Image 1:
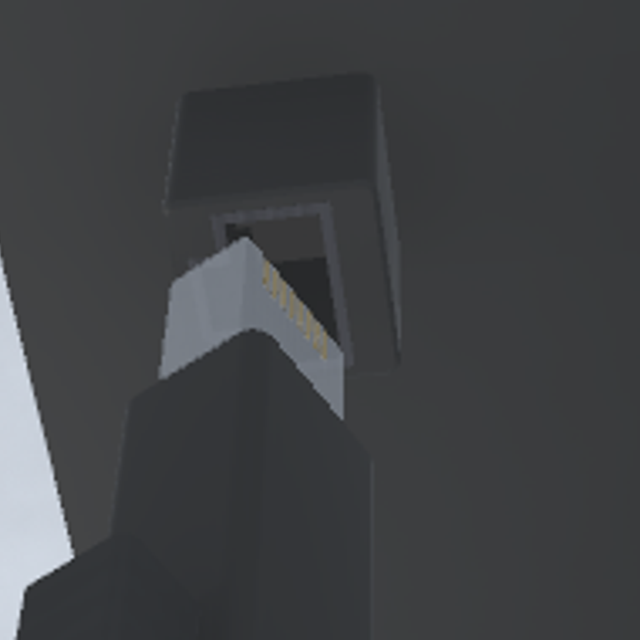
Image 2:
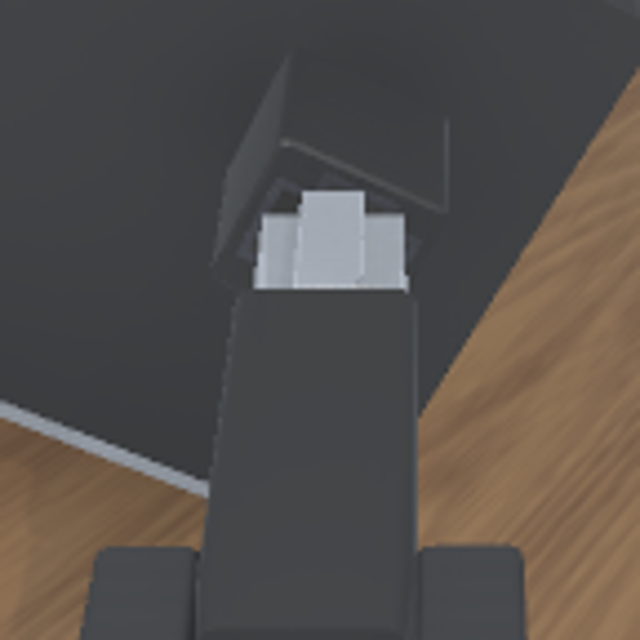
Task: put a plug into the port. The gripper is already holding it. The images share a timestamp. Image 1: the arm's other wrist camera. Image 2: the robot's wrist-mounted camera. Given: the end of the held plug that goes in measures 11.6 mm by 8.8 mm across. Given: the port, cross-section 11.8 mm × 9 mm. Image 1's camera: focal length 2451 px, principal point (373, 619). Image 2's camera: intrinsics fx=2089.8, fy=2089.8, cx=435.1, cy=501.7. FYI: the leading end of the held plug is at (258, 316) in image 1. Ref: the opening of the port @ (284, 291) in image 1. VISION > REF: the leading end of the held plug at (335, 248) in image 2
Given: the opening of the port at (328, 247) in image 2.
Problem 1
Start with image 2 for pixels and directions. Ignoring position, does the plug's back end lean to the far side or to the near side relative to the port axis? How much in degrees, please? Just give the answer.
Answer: 0°
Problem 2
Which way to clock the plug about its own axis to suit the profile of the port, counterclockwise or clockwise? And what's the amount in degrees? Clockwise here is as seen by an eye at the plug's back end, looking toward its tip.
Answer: 28° clockwise
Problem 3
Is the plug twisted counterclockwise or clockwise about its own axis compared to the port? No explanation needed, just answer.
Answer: Counterclockwise
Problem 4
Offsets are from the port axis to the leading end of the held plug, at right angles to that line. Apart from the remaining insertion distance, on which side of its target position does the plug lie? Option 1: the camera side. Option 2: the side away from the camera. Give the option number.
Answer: 1
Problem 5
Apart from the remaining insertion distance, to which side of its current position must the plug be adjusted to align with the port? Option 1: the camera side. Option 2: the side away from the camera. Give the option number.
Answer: 2
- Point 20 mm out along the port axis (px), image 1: (275, 448)
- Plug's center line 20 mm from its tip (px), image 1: (247, 477)
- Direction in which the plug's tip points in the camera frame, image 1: [0.00, -0.61, 0.79]
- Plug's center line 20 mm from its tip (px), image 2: (325, 385)
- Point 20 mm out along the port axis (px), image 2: (318, 381)
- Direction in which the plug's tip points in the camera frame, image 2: [0.00, -0.61, 0.79]
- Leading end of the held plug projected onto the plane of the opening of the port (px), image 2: (336, 231)
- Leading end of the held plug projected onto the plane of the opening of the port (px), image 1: (260, 295)
